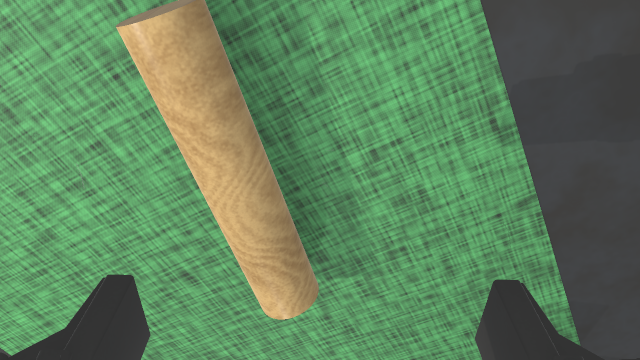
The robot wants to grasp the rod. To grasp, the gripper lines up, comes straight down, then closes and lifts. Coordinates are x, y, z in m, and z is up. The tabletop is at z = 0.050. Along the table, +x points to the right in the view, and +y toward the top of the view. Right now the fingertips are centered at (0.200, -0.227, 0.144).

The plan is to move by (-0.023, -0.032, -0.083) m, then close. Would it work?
Yes.

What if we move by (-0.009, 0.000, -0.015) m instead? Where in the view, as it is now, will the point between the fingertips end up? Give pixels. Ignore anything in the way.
(286, 269)

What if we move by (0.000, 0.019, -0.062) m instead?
(315, 145)

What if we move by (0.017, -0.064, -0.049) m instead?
(354, 318)

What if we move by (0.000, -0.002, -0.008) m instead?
(314, 292)
